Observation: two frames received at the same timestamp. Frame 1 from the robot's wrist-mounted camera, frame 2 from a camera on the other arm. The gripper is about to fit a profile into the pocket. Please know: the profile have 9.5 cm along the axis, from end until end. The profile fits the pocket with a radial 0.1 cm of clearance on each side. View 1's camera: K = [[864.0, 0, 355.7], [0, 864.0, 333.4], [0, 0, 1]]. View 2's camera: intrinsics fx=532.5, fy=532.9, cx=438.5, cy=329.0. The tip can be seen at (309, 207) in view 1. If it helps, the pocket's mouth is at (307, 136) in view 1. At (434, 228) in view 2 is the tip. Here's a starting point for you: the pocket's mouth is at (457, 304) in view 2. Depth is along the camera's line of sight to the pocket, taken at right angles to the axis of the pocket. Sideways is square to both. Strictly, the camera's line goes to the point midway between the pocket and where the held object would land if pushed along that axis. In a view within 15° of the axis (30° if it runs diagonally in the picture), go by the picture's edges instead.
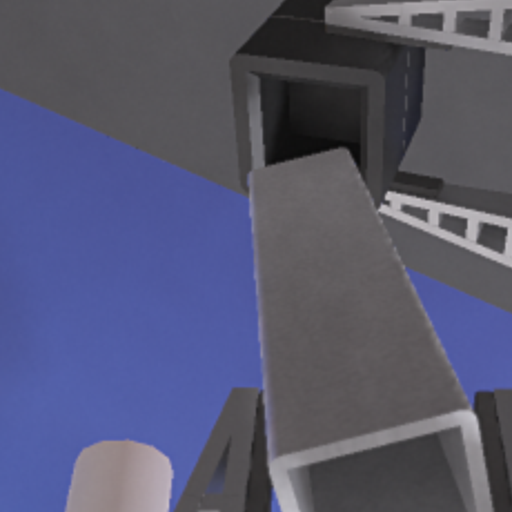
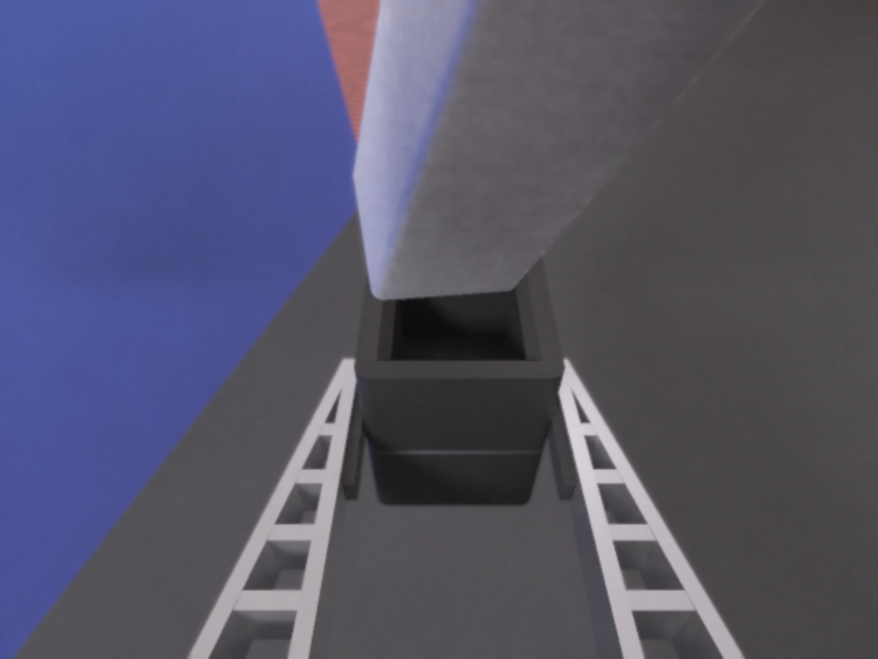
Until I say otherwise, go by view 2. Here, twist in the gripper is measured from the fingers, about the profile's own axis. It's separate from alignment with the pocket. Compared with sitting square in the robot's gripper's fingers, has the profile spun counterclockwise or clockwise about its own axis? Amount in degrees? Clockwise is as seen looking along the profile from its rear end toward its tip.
counterclockwise, 13 deg
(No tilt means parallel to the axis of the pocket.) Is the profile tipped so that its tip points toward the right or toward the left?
Its tip points toward the left.
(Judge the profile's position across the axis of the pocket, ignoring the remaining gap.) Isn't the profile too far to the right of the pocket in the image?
No
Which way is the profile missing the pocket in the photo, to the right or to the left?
It's missing it to the left.
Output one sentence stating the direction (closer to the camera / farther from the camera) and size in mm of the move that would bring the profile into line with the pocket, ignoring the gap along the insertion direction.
Move it 6.9 mm farther from the camera.
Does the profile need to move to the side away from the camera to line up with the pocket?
Yes
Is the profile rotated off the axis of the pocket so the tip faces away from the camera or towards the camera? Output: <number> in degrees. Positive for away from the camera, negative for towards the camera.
+23
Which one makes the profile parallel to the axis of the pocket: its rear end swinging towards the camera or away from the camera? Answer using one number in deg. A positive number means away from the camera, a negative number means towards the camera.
+23
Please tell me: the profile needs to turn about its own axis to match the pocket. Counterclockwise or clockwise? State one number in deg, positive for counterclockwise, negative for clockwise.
-14
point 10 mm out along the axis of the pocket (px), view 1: (292, 159)
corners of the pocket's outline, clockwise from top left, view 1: (255, 81), (358, 94), (357, 189), (261, 174)
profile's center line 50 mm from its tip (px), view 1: (338, 317)
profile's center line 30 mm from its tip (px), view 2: (516, 46)
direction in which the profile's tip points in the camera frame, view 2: [-0.24, 0.35, 0.90]
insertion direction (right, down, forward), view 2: [0.00, 0.69, 0.72]
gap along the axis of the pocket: 0.0206 m
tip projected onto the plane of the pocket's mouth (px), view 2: (435, 332)
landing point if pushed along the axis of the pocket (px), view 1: (338, 157)
